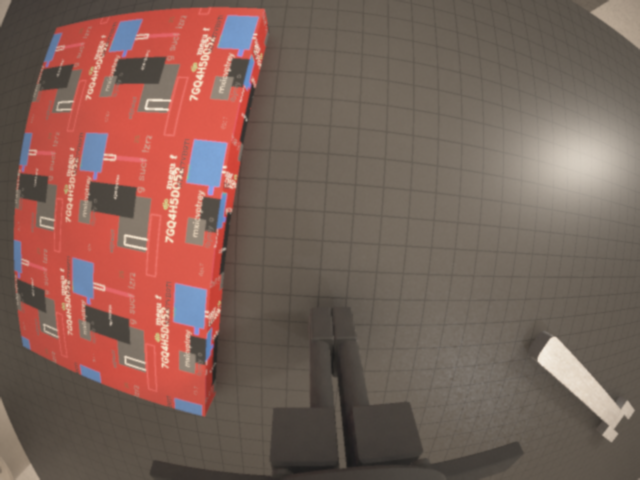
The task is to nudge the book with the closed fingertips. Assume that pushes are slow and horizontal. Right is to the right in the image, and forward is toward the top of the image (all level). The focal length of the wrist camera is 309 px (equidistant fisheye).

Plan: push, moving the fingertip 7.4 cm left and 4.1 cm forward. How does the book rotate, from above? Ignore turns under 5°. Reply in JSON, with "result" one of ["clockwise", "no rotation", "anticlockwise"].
{"result": "no rotation"}

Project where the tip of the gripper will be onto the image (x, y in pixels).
[170, 239]

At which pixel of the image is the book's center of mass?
[105, 200]

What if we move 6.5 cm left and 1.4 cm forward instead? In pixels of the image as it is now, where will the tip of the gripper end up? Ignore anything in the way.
[192, 297]

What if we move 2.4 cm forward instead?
[330, 277]

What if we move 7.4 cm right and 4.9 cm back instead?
[459, 397]
